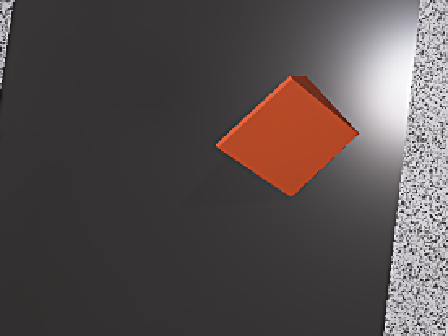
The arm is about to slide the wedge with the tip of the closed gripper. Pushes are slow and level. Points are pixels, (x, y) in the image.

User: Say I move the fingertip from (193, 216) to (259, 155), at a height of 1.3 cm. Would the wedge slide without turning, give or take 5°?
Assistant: Yes
